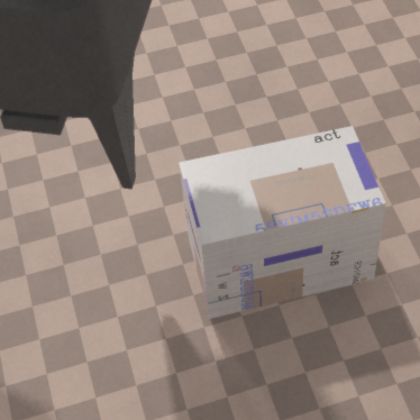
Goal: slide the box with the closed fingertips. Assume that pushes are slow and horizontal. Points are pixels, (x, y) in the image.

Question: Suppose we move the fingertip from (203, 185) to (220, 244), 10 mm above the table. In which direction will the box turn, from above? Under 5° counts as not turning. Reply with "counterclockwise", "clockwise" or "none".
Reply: counterclockwise
